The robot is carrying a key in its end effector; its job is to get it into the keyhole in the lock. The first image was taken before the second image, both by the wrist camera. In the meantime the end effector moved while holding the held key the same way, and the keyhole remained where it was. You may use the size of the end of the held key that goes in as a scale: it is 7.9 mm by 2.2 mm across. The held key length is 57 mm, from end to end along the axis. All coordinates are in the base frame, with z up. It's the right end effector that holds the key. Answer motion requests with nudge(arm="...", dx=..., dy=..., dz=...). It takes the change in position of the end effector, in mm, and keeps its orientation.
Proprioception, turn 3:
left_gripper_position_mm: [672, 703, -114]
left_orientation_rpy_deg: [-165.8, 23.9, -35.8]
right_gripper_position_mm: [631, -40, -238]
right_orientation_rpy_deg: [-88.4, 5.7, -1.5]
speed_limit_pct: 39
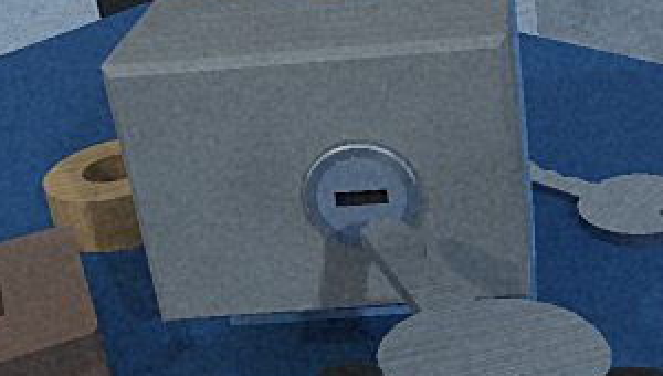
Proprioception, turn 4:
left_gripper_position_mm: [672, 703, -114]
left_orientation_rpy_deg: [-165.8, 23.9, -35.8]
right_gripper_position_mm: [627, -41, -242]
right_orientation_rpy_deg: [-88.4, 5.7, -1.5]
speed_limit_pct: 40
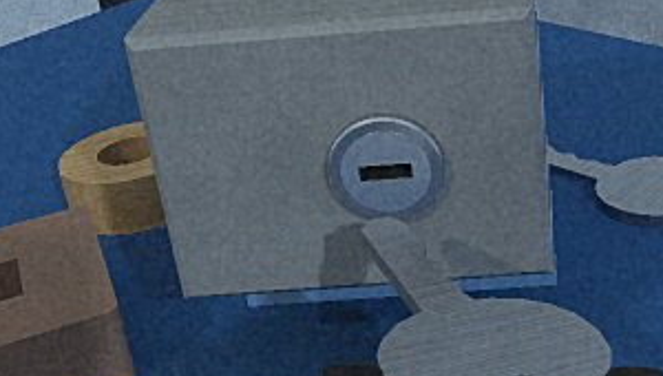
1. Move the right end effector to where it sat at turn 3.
nudge(arm="right", dx=4, dy=1, dz=4)
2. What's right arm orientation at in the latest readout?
[-88.4, 5.7, -1.5]
